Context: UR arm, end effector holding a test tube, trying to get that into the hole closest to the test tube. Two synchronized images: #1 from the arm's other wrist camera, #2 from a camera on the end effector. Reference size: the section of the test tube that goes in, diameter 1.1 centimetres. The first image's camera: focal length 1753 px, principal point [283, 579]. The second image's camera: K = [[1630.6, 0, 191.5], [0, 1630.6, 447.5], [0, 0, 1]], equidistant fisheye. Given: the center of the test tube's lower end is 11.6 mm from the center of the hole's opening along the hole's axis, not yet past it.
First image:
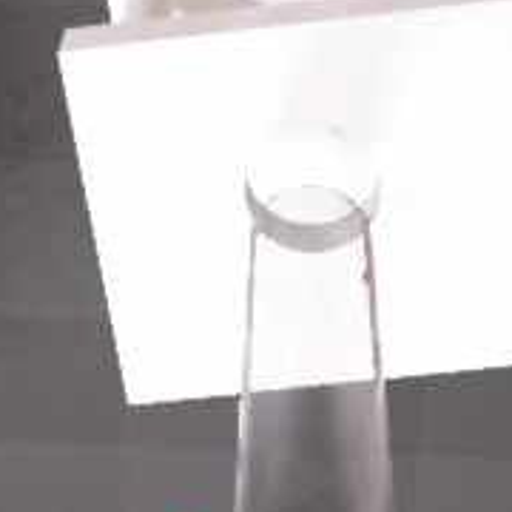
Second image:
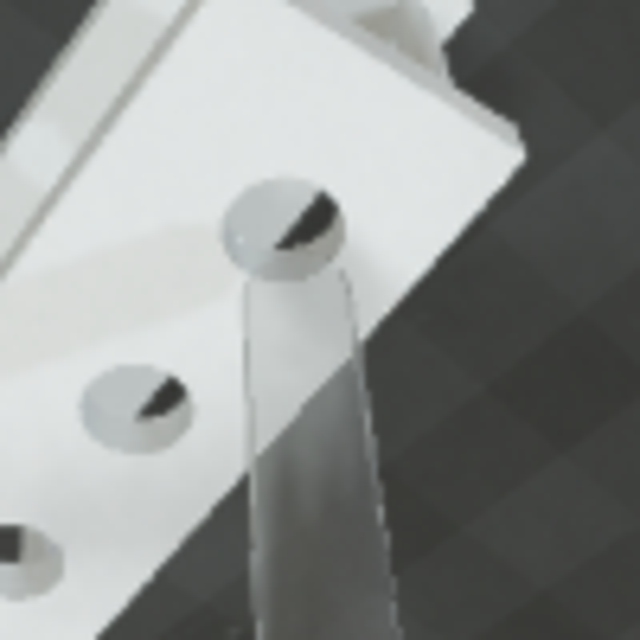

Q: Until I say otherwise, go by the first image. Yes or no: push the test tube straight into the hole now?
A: Yes. It's lined up and straight, so push it straight in.
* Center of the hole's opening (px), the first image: [313, 189]
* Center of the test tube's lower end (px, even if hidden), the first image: [309, 238]
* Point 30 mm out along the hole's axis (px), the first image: [316, 347]
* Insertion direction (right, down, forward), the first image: [0.00, -0.60, 0.80]
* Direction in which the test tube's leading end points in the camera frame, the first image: [0.00, -0.59, 0.80]
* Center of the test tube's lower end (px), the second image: [295, 294]
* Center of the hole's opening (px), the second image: [283, 231]
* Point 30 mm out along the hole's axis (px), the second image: [298, 411]
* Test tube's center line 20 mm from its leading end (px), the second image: [308, 424]
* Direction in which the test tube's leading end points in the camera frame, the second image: [0.00, -0.64, 0.77]
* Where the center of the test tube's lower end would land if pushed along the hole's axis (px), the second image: [290, 231]
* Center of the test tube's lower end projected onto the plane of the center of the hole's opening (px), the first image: [308, 183]
